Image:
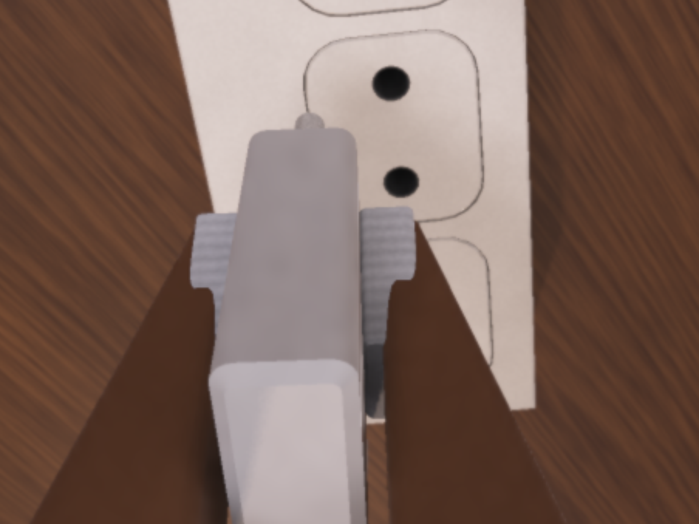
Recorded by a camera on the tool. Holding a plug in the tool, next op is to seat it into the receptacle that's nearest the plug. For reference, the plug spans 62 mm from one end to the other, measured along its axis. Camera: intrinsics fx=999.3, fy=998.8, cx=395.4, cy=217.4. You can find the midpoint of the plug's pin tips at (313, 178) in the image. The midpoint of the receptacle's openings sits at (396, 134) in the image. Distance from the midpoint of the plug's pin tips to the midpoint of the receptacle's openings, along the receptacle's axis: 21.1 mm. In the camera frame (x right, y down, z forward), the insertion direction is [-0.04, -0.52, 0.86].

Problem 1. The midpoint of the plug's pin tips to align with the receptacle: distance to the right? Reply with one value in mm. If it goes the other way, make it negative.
13.4
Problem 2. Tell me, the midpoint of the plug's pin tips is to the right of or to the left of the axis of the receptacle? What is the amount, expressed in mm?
Left, 13.4 mm
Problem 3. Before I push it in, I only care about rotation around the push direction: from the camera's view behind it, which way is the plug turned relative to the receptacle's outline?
Clockwise
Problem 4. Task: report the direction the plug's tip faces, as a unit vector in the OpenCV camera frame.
[-0.04, -0.56, 0.83]
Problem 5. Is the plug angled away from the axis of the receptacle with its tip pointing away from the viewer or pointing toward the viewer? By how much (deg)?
Toward, 3°
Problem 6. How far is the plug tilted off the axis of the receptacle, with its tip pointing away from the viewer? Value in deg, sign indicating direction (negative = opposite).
-3
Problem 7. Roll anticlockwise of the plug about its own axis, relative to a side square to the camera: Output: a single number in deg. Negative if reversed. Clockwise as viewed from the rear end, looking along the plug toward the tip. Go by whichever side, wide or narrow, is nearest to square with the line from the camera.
6
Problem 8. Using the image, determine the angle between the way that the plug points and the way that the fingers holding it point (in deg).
11°
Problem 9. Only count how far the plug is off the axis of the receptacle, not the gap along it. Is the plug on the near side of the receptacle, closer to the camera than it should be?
Yes
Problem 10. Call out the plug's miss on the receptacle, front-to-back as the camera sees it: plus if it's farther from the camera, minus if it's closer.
-3.0 mm
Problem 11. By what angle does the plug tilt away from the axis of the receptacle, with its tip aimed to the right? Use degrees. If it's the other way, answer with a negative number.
0
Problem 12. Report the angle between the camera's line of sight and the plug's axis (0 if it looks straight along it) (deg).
32°
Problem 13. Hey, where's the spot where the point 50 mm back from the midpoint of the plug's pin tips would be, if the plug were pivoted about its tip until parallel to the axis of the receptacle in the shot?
(299, 399)
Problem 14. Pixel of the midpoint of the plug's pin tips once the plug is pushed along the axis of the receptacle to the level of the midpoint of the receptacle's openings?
(317, 118)
